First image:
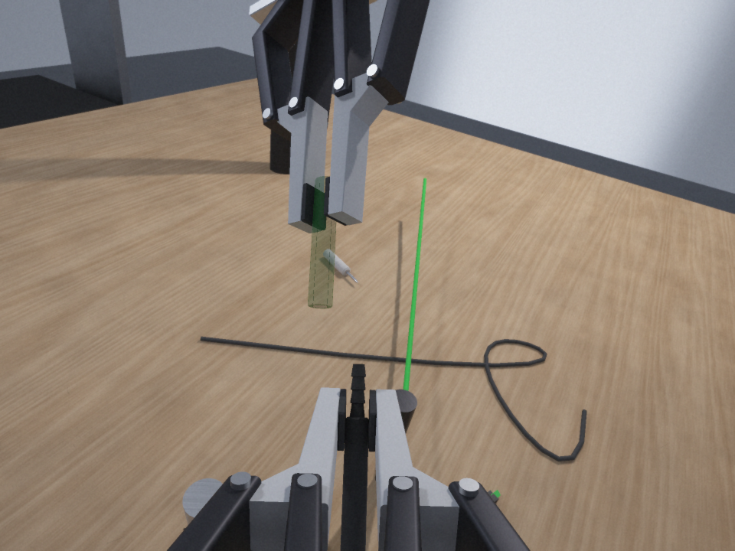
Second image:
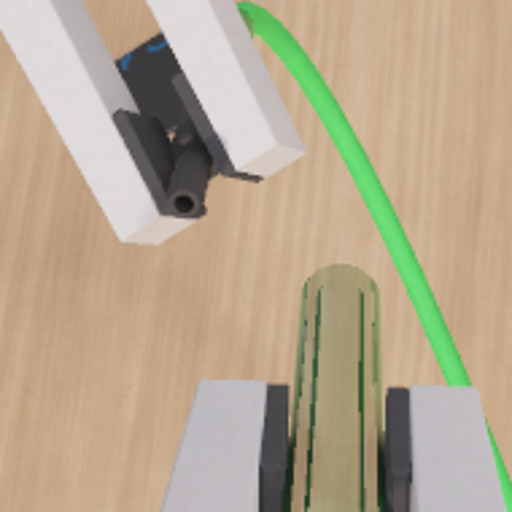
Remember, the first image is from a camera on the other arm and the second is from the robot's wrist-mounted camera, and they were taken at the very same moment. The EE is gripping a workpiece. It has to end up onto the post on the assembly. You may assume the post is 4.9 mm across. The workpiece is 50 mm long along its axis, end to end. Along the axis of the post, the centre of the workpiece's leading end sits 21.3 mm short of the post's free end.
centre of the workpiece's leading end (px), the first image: [320, 306]
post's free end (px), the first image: [358, 364]
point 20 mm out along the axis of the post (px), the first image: [360, 304]
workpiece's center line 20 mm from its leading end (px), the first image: [322, 254]
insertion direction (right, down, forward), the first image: [-0.03, 0.97, -0.26]
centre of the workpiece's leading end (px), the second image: [340, 299]
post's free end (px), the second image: [183, 204]
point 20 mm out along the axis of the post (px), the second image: [166, 269]
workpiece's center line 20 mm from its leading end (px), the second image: [338, 383]
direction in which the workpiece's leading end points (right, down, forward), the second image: [0.01, -0.26, 0.96]
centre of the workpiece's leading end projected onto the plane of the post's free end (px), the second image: [342, 227]
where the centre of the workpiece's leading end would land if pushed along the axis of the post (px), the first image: [316, 365]

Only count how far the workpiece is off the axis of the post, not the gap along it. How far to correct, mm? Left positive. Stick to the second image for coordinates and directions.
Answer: 20.0 mm

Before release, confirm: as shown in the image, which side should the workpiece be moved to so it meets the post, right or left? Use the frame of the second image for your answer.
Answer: Left

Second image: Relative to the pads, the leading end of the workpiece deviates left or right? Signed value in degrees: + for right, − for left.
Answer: 0

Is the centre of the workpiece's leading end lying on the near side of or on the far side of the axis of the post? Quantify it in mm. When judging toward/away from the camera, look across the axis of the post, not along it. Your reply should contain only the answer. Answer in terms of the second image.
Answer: 0.1 mm to the far side

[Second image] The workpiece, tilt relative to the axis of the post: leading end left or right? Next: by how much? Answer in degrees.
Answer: 0 degrees

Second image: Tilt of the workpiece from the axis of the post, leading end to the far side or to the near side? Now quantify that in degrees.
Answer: 0 degrees

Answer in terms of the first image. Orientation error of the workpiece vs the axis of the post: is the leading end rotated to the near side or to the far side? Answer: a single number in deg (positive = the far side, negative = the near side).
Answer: 0

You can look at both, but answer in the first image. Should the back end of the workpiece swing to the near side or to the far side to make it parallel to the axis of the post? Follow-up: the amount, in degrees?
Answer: 0 degrees

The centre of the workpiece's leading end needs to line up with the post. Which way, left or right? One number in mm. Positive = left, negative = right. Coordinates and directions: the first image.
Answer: -14.3

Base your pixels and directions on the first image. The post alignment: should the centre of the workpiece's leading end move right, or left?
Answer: right
